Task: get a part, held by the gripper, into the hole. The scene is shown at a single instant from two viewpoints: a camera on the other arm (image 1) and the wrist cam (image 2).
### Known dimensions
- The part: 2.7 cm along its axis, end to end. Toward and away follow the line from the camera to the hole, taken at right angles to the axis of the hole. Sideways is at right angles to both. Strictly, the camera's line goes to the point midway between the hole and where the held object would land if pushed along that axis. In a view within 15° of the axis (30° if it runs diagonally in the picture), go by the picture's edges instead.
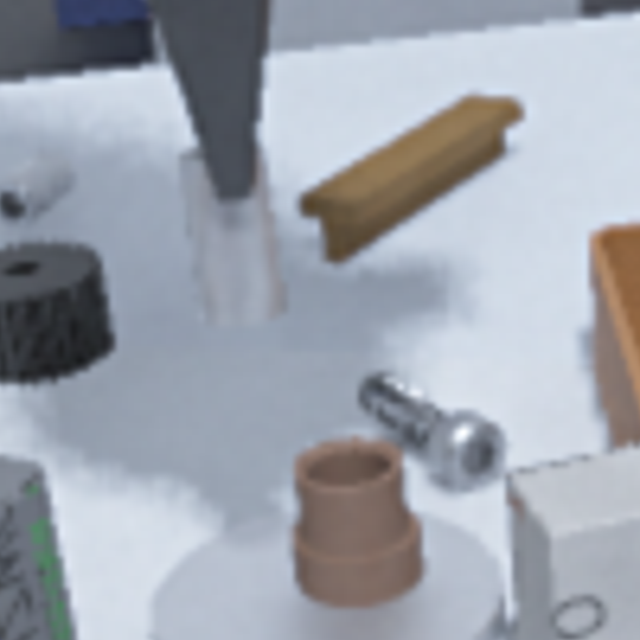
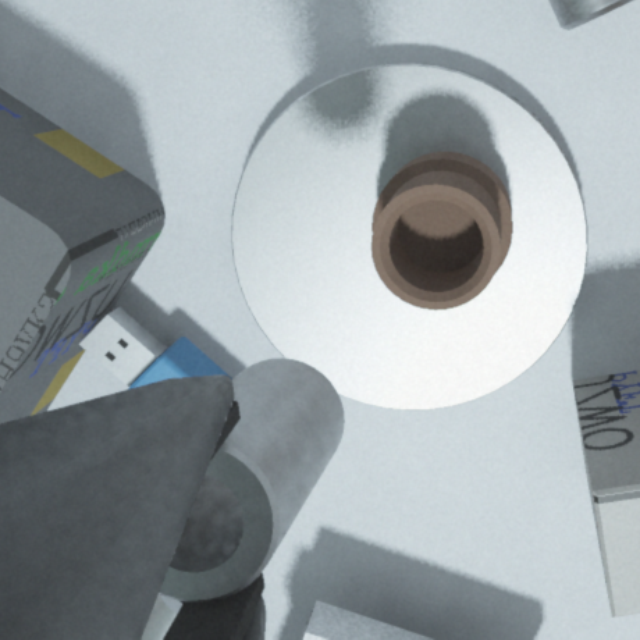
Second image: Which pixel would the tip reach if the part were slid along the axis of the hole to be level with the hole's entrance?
(341, 318)
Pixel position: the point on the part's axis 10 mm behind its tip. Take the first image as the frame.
(234, 254)
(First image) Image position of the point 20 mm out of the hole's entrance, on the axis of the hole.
(337, 361)
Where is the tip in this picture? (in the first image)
(243, 313)
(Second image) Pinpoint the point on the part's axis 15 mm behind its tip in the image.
(239, 467)
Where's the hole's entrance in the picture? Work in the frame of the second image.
(435, 248)
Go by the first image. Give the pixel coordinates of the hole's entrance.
(348, 462)
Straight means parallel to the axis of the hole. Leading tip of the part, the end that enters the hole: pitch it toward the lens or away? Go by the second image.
Toward the lens
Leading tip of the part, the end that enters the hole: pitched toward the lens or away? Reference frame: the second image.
Away
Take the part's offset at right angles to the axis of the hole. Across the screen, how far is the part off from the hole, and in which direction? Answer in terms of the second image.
8.4 mm to the left
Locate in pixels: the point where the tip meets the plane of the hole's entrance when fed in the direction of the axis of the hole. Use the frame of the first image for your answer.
(268, 503)
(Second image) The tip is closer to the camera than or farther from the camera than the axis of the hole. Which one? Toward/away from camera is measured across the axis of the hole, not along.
Farther
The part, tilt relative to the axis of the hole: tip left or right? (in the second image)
Right
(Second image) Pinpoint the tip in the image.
(282, 419)
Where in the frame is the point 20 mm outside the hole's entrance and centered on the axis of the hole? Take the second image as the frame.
(423, 285)
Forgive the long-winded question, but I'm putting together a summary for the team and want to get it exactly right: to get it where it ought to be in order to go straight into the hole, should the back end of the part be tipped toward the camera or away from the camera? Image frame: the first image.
Toward
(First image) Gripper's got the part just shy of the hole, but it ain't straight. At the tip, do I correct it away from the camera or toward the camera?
Away
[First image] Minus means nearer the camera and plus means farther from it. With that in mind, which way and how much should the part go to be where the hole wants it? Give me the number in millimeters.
+11.4 mm
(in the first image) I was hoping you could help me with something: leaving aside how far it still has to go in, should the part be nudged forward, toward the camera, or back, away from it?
back
